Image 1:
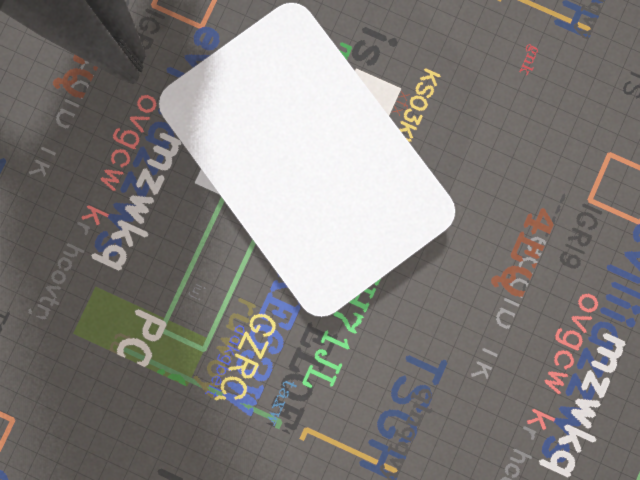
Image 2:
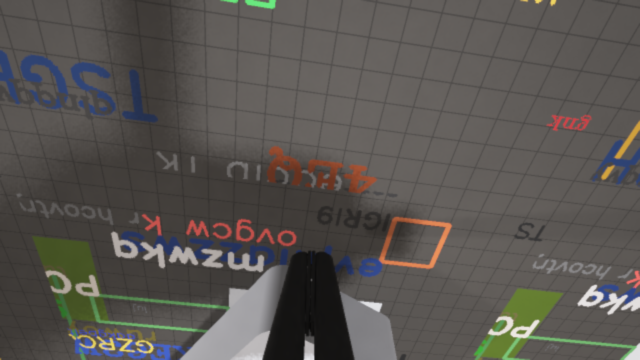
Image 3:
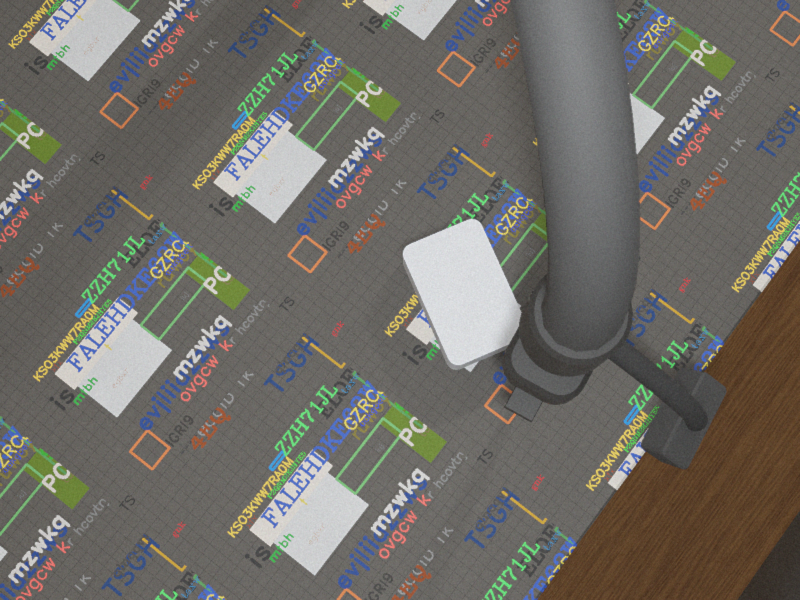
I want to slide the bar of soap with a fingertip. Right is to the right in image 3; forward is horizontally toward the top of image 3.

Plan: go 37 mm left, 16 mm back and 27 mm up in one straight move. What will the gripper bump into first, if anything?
Nothing
